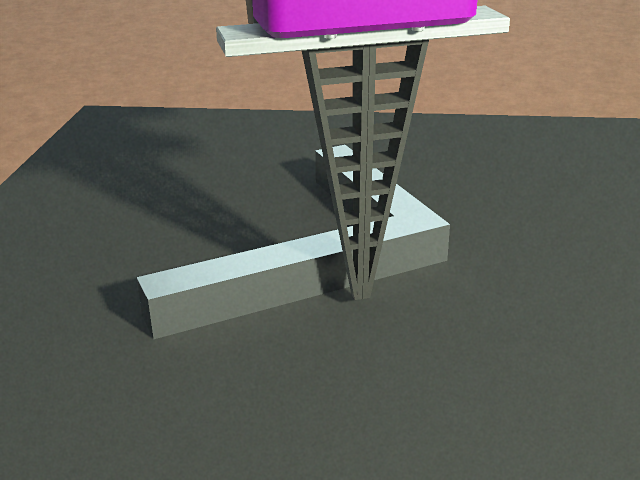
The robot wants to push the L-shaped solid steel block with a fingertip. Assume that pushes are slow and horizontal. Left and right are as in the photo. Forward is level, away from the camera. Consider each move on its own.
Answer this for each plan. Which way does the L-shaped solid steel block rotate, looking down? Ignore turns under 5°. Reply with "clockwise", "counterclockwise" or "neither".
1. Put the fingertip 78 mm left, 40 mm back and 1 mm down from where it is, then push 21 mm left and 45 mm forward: clockwise
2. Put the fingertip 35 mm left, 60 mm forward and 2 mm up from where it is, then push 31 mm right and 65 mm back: counterclockwise
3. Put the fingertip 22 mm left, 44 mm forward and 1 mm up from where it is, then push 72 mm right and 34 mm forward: neither
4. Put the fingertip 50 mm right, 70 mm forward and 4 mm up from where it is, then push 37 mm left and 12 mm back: neither
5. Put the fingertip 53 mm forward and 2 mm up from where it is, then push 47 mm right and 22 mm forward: neither
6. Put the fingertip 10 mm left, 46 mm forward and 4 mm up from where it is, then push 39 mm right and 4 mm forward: neither
